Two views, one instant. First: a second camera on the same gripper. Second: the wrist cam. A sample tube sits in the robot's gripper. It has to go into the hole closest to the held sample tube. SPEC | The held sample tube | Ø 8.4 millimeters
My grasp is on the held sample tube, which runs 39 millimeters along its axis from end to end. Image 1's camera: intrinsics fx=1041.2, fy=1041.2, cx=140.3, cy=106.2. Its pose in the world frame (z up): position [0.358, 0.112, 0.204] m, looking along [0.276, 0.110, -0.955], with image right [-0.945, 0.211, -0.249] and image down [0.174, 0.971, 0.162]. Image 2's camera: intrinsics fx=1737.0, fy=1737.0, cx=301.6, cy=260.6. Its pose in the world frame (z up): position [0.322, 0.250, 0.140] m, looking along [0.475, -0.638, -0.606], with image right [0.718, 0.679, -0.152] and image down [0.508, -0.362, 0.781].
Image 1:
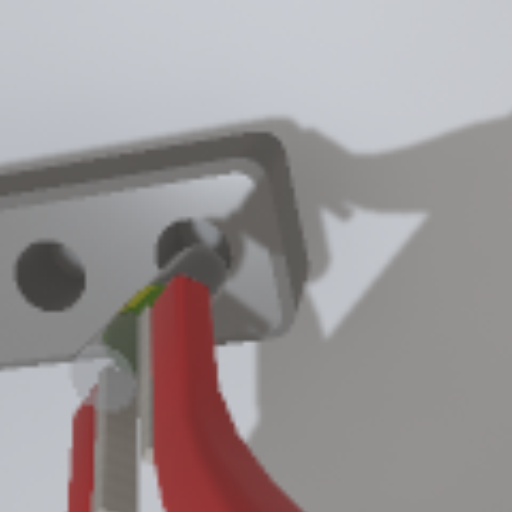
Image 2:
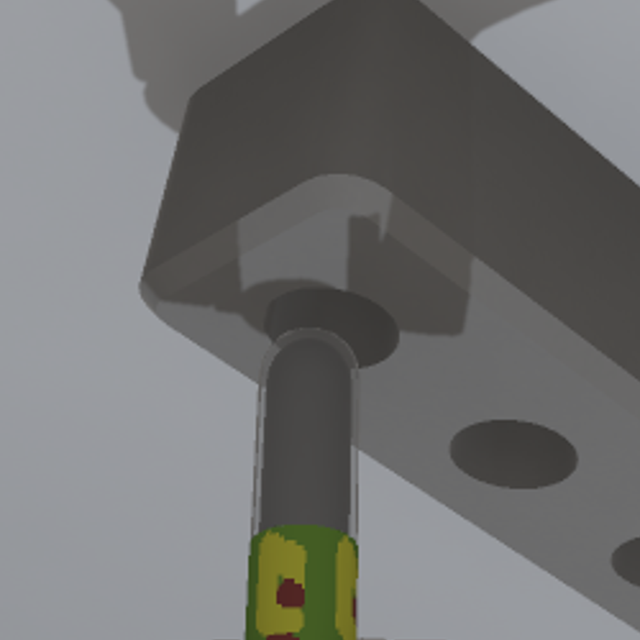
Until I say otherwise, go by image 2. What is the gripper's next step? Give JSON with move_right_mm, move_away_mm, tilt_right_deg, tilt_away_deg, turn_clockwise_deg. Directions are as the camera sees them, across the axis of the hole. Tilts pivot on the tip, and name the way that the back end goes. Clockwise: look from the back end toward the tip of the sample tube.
{"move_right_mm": 1.6, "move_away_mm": 2.4, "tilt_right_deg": -7, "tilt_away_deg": -4, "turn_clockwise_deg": 0}
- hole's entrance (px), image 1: (193,256)
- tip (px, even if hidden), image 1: (208,264)
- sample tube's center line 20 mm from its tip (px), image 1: (160,316)
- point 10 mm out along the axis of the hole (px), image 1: (179,277)
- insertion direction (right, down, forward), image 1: [0.25, -0.16, 0.95]
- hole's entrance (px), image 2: (330,329)
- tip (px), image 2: (310,334)
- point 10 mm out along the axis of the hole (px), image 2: (313,426)
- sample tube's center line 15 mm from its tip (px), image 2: (305,497)
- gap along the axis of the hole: 2.6 mm
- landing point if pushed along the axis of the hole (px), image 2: (315,310)
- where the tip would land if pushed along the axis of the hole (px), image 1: (211,259)

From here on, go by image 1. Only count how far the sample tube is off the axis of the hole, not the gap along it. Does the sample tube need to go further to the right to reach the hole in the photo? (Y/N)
N

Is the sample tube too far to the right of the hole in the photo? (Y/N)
Y
